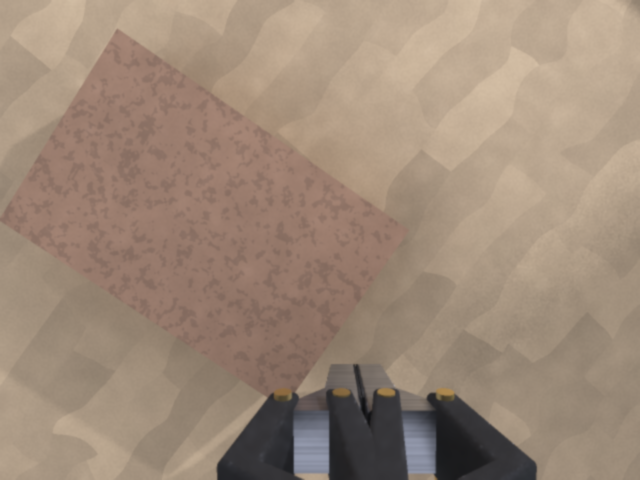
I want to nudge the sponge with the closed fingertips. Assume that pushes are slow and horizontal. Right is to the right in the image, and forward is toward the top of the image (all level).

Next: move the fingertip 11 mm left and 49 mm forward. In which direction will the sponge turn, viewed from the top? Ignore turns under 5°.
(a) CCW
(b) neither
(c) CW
a
